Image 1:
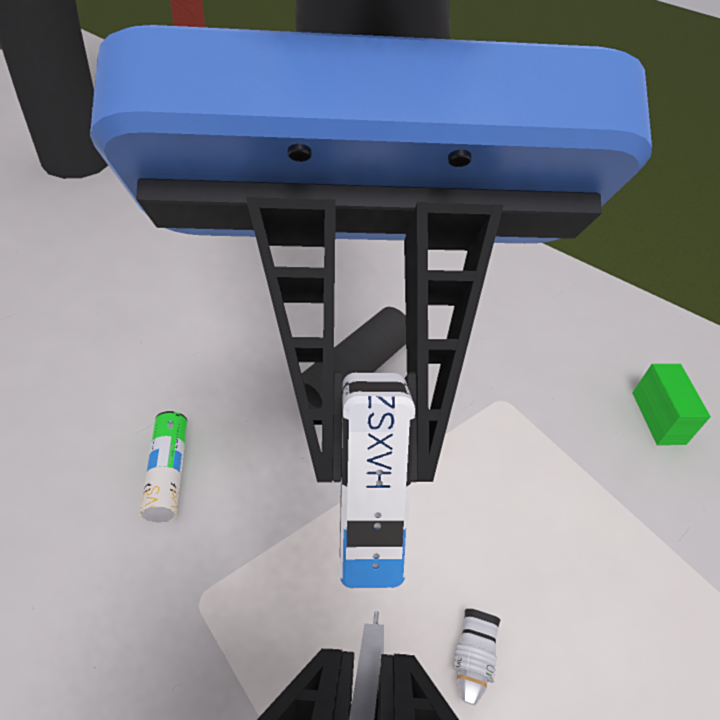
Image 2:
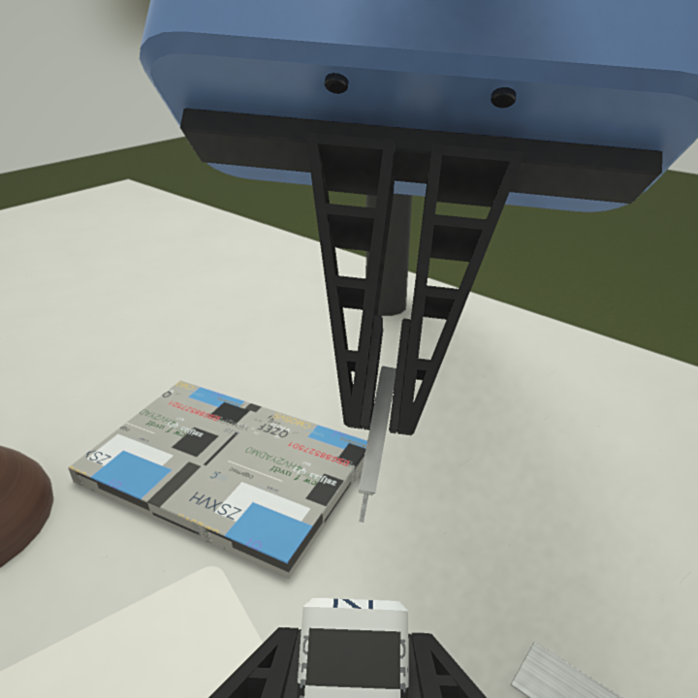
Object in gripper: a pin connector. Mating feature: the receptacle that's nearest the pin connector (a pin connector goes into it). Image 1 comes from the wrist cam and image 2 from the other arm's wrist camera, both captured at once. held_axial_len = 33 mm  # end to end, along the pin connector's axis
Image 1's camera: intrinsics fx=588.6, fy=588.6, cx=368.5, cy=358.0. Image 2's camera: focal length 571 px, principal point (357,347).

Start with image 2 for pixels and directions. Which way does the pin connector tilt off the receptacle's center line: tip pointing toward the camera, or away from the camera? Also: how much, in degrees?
Away, 7.6 degrees
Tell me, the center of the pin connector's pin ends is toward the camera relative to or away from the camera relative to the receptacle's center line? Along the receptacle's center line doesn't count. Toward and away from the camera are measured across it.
Away
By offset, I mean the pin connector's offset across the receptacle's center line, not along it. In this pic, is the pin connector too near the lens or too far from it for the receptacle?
Too far
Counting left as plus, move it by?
1.0 mm
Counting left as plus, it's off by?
-1.0 mm
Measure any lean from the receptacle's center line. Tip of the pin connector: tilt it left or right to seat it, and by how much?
Right by 8.7°
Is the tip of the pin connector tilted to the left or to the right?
The tip is tilted to the left.
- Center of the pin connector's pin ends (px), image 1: (376,619)
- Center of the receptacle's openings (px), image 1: (376,561)
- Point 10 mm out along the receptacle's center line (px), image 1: (379,592)
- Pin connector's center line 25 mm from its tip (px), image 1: (364,718)
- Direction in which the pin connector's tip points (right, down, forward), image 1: [0.09, -0.16, 0.98]
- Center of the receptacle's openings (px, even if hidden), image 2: (353,609)
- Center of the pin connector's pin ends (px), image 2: (361,521)
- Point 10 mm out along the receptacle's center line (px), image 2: (355,554)
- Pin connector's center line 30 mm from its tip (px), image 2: (385,385)
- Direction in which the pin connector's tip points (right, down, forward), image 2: [-0.19, 0.93, -0.32]
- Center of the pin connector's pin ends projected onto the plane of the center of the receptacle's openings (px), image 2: (358,609)
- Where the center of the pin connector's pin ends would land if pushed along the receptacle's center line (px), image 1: (371,564)
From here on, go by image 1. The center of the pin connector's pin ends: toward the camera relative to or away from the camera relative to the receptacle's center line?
Away
